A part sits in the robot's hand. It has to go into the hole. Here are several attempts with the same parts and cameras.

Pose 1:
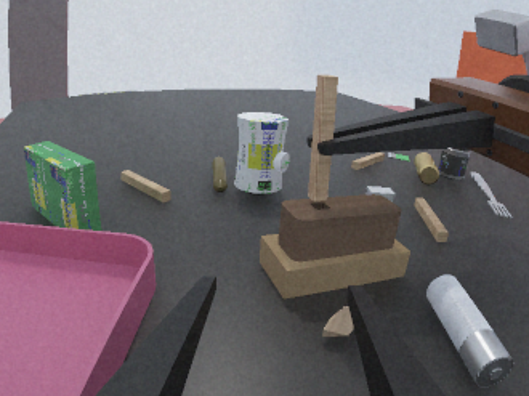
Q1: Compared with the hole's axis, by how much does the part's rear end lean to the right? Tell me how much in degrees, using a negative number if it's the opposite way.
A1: -2
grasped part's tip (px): (317, 197)
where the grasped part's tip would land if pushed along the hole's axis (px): (316, 202)

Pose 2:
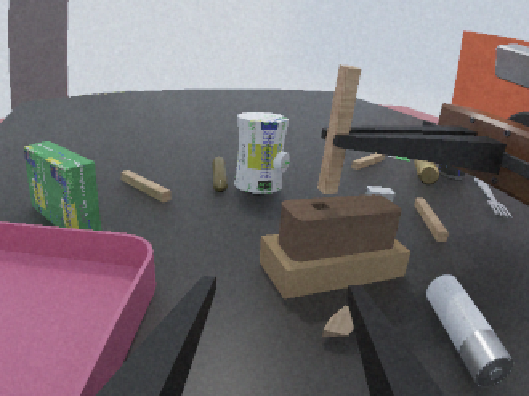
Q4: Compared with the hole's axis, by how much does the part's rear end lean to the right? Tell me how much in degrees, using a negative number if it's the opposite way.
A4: 3
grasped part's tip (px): (327, 190)
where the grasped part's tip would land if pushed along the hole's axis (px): (324, 206)

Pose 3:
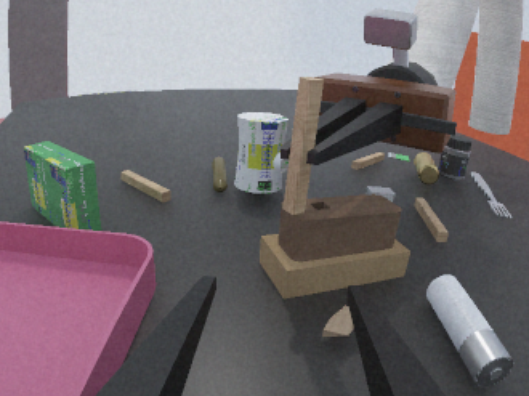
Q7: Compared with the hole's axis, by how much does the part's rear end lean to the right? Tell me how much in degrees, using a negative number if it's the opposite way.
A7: 1
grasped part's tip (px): (293, 209)
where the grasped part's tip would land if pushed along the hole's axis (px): (293, 214)

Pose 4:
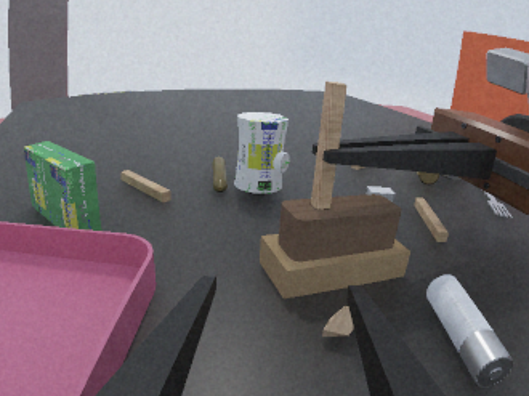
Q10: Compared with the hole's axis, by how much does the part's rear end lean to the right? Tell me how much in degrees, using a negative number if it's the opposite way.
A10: 0
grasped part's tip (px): (320, 205)
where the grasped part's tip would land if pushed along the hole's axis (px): (320, 205)

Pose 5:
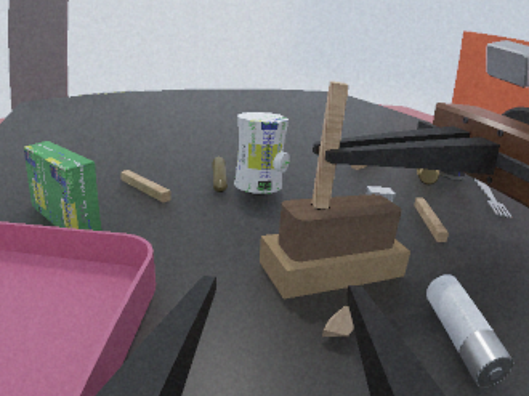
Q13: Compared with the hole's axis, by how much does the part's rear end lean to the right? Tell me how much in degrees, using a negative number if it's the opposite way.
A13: 1
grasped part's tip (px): (320, 205)
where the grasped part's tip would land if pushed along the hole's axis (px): (320, 205)

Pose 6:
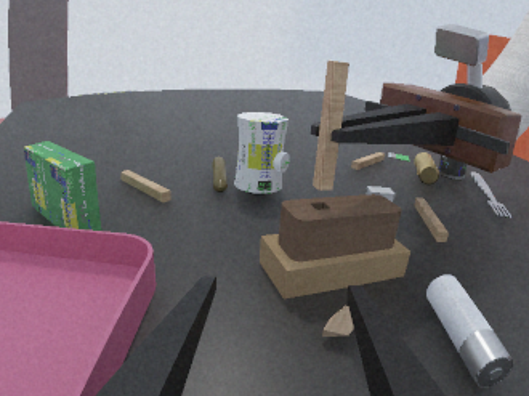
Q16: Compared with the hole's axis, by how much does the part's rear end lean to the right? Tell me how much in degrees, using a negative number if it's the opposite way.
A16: 0
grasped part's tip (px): (322, 187)
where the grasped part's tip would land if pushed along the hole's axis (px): (320, 205)

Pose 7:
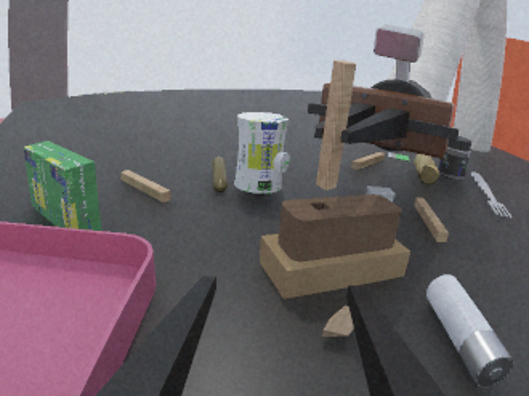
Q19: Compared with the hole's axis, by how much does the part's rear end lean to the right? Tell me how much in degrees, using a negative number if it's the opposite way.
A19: 1
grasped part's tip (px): (326, 185)
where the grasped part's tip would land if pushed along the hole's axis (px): (323, 205)

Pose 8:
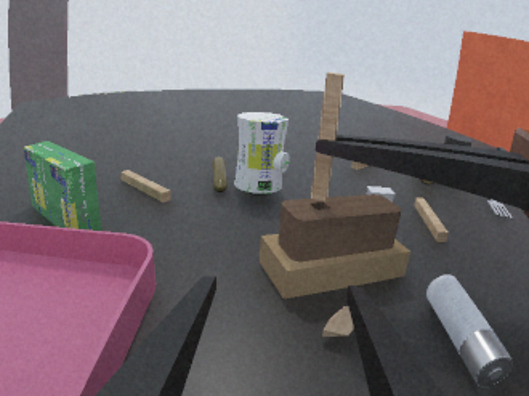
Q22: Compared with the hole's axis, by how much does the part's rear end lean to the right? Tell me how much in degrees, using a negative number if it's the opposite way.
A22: 0
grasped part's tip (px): (319, 197)
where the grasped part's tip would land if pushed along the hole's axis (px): (318, 205)
